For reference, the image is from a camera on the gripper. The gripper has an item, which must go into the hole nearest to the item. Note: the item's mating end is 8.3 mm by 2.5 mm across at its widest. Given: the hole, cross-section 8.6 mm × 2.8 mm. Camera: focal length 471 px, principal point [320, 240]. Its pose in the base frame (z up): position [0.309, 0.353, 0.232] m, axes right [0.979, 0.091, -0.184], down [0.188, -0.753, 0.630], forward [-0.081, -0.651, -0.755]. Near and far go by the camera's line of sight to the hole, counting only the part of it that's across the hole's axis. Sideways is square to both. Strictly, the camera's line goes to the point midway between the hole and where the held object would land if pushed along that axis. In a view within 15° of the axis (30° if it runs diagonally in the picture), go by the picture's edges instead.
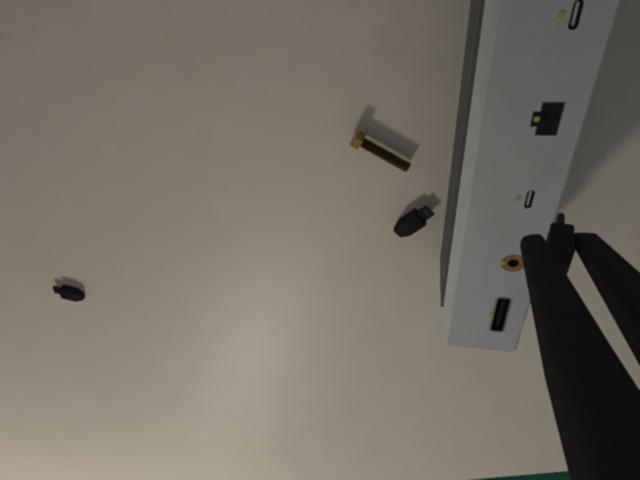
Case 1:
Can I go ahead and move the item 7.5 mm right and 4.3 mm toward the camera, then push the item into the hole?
No. That move goes the wrong way. Tilt the item's tail end 9.8 degrees right, pivoting on its tip. Move the item 7.5 mm left and 4.3 mm toward the camera. Then guide it straight in.

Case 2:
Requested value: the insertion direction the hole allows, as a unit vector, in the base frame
[0.00, 0.00, -1.00]

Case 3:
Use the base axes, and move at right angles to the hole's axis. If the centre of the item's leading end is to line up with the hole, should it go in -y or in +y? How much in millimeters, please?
-y, 0.6 mm

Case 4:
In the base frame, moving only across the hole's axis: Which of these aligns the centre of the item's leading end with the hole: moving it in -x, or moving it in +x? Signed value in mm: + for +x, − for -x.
-8.7

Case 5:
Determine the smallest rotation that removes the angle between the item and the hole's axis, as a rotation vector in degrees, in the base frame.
[-6, 8, 0]

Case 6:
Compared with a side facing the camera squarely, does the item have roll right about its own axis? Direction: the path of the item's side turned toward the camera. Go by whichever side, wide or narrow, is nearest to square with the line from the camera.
yes
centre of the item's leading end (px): [559, 221]
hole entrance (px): [529, 199]
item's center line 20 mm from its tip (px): [559, 259]
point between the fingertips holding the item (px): [556, 238]
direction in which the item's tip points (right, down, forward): [0.32, -0.67, 0.67]
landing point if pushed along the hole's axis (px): [552, 202]
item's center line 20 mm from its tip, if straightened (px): [571, 257]
